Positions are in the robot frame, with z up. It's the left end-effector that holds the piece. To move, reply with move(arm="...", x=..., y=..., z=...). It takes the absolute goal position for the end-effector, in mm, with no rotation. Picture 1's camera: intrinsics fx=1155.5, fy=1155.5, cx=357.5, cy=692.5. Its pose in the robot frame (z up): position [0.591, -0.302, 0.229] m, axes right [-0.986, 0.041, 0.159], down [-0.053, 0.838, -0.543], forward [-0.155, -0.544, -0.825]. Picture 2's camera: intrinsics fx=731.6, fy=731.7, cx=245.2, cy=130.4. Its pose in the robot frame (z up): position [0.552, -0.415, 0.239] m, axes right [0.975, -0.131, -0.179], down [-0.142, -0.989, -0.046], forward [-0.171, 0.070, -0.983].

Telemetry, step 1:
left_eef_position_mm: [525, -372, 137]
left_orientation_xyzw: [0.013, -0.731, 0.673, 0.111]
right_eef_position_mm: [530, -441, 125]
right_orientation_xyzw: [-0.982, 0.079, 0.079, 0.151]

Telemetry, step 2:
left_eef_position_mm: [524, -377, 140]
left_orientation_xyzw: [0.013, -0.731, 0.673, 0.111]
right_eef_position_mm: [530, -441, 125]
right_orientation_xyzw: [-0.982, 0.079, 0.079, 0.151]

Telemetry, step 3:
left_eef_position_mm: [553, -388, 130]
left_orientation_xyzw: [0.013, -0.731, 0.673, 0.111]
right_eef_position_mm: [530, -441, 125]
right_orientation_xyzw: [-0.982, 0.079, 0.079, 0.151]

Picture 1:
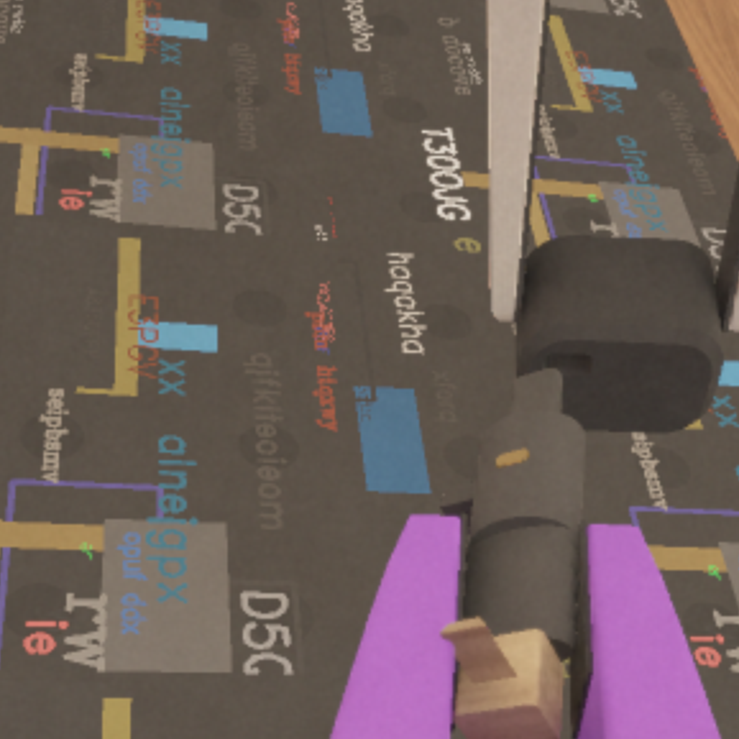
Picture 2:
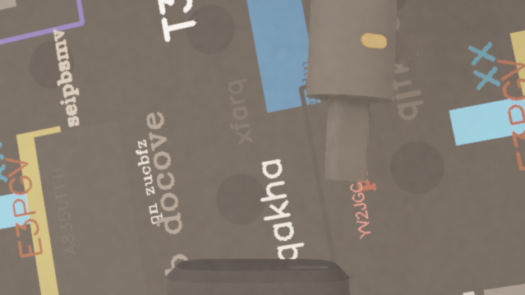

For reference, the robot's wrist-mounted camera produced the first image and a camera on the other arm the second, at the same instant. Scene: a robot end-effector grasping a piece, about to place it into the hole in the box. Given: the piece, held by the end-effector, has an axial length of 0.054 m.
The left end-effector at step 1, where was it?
[525, -372, 137]
